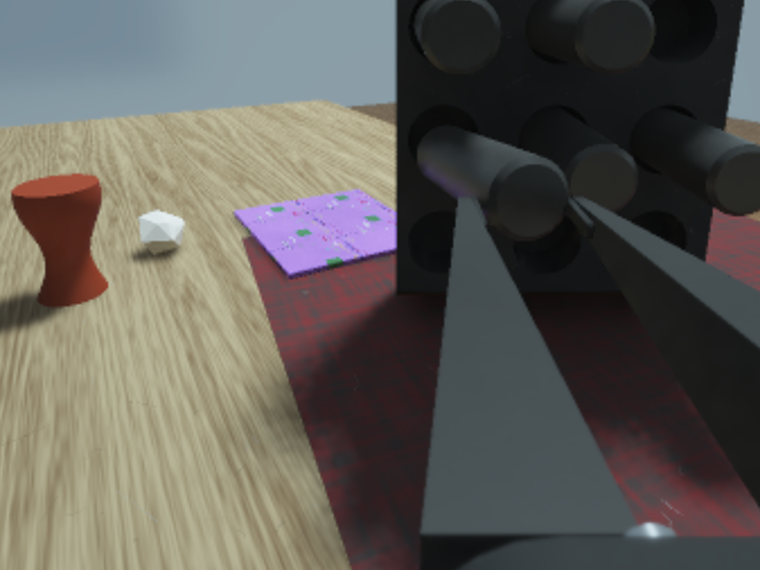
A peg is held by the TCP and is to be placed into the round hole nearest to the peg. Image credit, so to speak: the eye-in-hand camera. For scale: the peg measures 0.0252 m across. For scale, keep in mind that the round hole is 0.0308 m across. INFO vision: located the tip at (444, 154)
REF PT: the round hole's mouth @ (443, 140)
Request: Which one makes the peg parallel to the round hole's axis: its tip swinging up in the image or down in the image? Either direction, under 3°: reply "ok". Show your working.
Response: Tip at (444, 154)
50 mm back along its center line: (487, 176)
If it were straight, that would be at (455, 191)
The difference has a component of 13.5 px up in the image
At about 2.79 px/mm, that's 13.5 / 2.79 = 4.8 mm
Its back end leans asin(4.8 / 50) = 6° that way, so its tip points down in the image
Final answer: up

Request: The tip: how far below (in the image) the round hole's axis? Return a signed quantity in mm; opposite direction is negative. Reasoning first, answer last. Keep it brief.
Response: Tip at (444, 154), round hole at (443, 140)
Gap along the axis ≈ 5.5 mm
Pushed straight in, it lands at (443, 151)
Its miss has a component of 11.0 px down in the image
Scale that way ≈ 2.24 px/mm
Offset = 11.0 / 2.24 = 4.9 mm
Final answer: 4.9

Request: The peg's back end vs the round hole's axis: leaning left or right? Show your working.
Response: Tip at (444, 154)
50 mm back along its center line: (487, 176)
If it were straight, that would be at (455, 191)
The difference has a component of 31.7 px right
At about 2.93 px/mm, that's 31.7 / 2.93 = 10.8 mm
Its back end leans asin(10.8 / 50) = 12° that way, so its tip points left
Final answer: right

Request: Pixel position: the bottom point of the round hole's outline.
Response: (443, 174)

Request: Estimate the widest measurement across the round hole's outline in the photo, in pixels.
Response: 71

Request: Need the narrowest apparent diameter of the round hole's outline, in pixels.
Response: 69

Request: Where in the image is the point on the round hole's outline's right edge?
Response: (479, 140)

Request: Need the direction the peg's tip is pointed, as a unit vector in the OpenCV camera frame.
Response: [-0.22, -0.16, 0.96]
